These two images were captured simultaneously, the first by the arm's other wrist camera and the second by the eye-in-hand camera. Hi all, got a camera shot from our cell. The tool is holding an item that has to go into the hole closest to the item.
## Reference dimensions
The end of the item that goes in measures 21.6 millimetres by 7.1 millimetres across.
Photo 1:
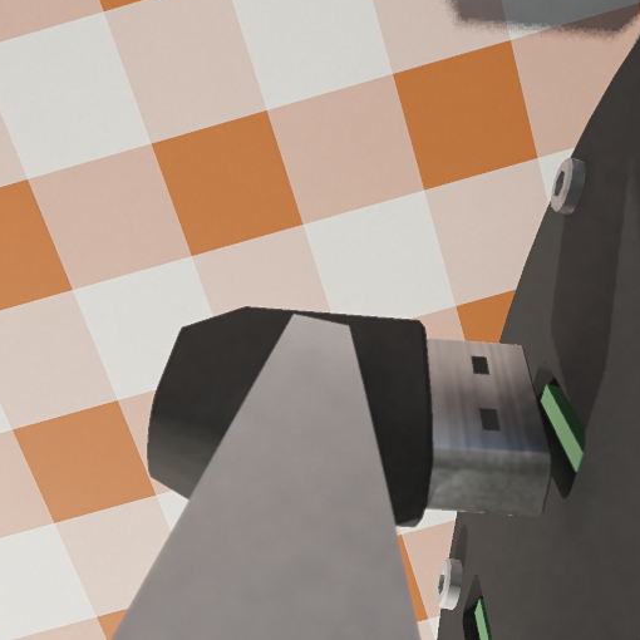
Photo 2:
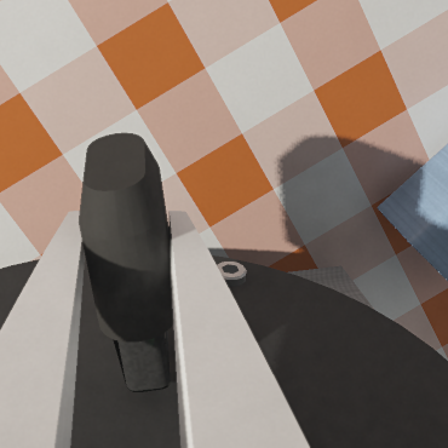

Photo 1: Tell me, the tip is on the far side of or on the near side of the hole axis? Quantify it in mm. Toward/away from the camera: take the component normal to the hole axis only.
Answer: Near side, 4.0 mm

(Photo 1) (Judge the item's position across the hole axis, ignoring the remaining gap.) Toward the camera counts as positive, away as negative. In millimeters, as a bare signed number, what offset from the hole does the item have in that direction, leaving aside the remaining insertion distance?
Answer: 4.0

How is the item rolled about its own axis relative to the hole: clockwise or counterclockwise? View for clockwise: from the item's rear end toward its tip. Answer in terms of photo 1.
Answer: Clockwise

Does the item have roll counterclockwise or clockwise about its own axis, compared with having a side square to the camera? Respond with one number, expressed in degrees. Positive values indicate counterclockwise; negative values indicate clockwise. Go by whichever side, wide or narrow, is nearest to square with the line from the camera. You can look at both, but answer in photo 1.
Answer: -35

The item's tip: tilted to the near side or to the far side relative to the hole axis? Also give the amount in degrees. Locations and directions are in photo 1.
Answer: Near side, 4°

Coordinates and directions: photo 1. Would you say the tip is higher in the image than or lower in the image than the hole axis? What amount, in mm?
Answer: Lower, 0.6 mm

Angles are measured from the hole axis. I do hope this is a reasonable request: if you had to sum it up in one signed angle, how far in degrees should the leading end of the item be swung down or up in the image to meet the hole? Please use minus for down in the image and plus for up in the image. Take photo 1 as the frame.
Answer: -8°

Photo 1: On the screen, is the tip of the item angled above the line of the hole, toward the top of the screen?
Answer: Yes

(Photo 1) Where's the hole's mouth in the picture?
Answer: [552, 422]

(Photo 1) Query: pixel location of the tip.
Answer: [531, 424]

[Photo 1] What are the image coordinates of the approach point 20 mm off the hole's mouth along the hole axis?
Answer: [369, 384]

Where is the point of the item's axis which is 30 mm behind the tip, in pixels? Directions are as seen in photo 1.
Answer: [232, 402]

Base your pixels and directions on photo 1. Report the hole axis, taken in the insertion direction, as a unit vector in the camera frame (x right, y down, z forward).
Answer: [0.97, 0.21, 0.11]

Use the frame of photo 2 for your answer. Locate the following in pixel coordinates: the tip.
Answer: [147, 346]

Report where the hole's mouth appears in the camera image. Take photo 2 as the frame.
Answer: [137, 348]

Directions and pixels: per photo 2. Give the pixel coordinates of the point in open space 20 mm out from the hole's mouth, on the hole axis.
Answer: [137, 252]

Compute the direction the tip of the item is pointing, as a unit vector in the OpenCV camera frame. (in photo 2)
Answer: [0.15, 0.90, 0.42]

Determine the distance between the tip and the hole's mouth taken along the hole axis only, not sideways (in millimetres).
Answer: 3.5 mm

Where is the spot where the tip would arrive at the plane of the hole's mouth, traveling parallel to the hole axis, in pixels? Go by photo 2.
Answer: [147, 362]

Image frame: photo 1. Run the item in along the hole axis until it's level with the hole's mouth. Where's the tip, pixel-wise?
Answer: [563, 430]
